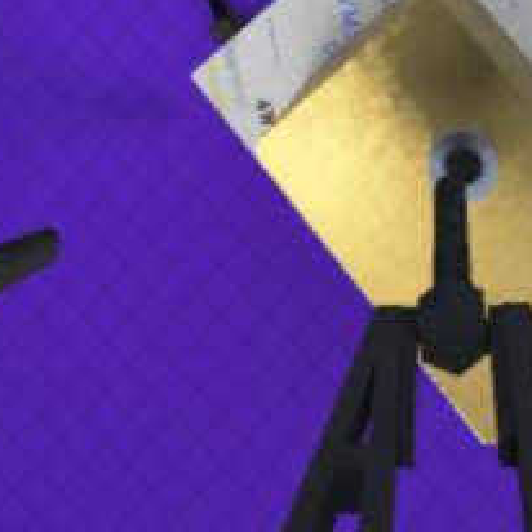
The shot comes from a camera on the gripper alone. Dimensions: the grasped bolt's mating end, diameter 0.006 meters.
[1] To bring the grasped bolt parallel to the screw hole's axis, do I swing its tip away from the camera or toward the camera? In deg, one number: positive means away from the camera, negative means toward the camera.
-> 3

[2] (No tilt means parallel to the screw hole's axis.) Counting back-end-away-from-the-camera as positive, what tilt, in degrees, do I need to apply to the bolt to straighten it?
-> -3 degrees

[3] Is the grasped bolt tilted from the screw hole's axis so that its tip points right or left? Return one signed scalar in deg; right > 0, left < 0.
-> -3

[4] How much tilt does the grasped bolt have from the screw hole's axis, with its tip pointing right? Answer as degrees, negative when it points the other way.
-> -3

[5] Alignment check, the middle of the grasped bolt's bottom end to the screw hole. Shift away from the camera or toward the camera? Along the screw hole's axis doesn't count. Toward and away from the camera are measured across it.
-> Toward

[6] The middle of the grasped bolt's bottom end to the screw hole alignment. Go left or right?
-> Right

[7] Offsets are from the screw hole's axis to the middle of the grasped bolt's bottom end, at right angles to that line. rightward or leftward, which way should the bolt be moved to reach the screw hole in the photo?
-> rightward
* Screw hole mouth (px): (462, 168)
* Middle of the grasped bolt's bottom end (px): (450, 189)
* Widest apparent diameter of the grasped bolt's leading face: 32 px
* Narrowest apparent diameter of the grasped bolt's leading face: 31 px
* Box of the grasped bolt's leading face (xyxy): [434, 173, 465, 205]
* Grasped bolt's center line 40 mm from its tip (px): (452, 326)
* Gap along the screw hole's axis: 1.3 mm
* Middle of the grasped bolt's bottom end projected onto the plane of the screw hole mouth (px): (450, 186)
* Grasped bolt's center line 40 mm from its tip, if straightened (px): (437, 308)
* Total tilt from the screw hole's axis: 4 deg
